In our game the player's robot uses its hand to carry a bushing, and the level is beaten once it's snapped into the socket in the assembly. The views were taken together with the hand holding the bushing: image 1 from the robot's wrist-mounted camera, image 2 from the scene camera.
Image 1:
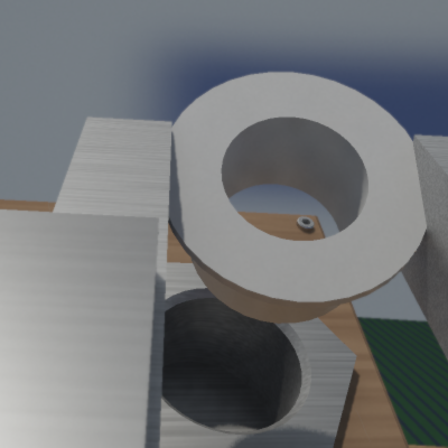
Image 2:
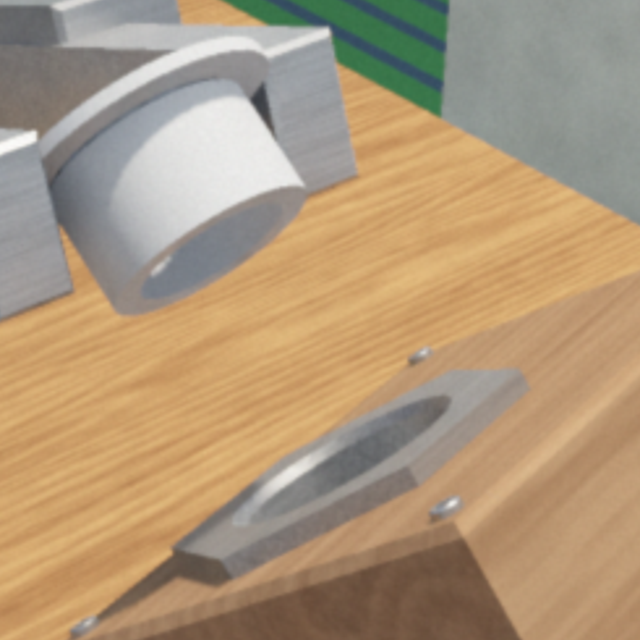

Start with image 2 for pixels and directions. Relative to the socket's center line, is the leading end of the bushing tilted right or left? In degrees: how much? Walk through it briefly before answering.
Leading end at (211, 251)
10 mm back along its center line: (172, 190)
If it were straight, that would be at (174, 186)
The difference has a component of 3.8 px left
At about 7.48 px/mm, that's 3.8 / 7.48 = 0.5 mm
Its back end leans asin(0.5 / 10) = 3° that way, so its leading end points right
So: 3° right
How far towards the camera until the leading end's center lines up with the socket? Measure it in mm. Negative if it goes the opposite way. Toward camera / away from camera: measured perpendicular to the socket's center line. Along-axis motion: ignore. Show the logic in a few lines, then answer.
Image 2: leading end at (211, 251), socket at (341, 459)
Image 1: leading end at (276, 239), socket at (226, 355)
Let g be the gap along the axis, d the offset away from image 2's camera, and s the offset to the right in image 2
s ≈ -1.2 mm
In image 2 it looks 32.7 mm out along the axis: 0.98 g + 0.17 d = 32.7
In image 1 it looks 21.0 mm out along the axis: 0.65 g - 0.73 d + 0.22 s = 21.0
Solving: g = 33.3 mm, d = 0.5 mm
So: 0.5
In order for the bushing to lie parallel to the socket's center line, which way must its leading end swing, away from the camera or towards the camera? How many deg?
19° away
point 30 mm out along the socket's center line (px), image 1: (266, 247)
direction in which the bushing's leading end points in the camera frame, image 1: [-0.05, 0.59, 0.80]
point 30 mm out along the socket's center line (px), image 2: (231, 267)
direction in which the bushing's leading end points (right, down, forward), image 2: [0.54, 0.83, -0.12]
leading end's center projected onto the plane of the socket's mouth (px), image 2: (333, 463)
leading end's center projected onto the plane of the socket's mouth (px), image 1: (230, 360)
